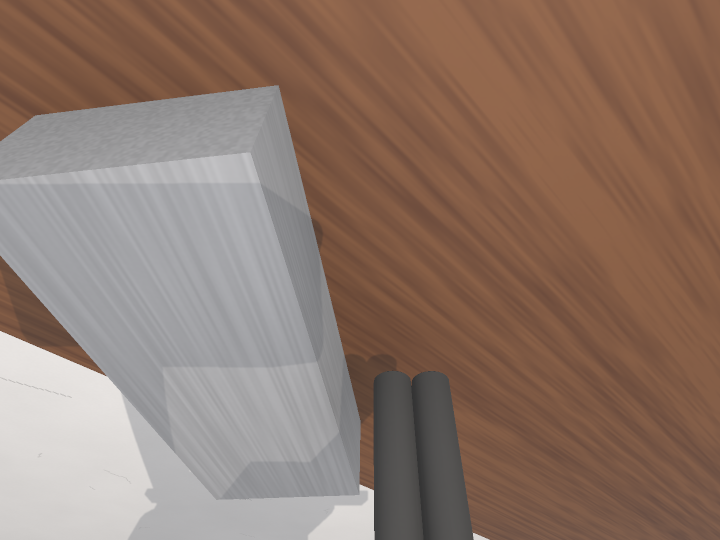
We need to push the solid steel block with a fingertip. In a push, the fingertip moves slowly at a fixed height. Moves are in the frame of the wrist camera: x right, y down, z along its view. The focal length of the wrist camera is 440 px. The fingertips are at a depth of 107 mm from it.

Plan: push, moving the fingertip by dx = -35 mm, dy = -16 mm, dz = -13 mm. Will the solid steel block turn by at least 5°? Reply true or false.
true

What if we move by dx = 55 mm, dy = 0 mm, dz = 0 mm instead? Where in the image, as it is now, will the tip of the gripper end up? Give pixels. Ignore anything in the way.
[635, 395]

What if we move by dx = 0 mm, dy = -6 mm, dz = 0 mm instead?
[409, 370]

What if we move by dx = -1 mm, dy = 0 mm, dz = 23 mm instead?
[398, 373]
